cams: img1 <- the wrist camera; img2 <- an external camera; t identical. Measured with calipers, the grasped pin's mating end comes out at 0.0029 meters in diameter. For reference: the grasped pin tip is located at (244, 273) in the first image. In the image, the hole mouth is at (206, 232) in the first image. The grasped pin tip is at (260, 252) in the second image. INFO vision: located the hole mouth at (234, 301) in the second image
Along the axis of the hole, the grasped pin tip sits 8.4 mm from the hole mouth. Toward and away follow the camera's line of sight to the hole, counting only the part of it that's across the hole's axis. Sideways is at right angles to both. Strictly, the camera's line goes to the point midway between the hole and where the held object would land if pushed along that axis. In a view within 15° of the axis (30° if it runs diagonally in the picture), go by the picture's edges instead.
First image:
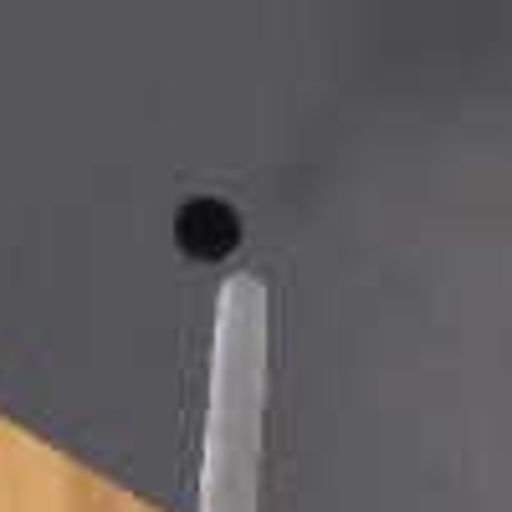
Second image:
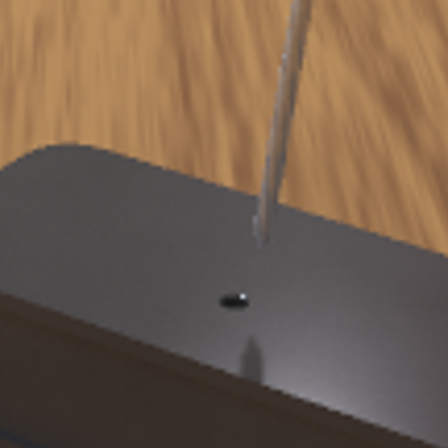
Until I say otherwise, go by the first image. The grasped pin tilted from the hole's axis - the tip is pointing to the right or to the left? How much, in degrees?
6° left
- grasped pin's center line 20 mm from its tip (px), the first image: (236, 393)
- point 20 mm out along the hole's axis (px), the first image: (163, 321)
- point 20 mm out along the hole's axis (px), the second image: (241, 179)
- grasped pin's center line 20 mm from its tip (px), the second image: (280, 133)
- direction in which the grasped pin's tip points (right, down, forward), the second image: [-0.13, 0.81, 0.56]
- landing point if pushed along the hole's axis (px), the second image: (257, 303)
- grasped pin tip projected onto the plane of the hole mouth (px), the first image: (259, 238)
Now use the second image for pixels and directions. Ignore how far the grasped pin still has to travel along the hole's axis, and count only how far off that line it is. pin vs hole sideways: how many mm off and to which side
3 mm, right
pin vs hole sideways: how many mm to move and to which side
3 mm, left
